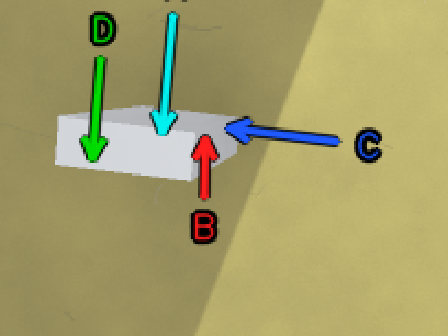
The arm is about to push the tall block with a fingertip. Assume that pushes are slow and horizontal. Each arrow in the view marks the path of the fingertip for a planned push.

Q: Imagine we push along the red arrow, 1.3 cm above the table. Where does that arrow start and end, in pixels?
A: From (204, 196) to (205, 139)

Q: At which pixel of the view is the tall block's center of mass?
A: (162, 137)

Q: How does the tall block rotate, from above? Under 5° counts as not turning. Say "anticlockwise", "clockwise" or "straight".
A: anticlockwise
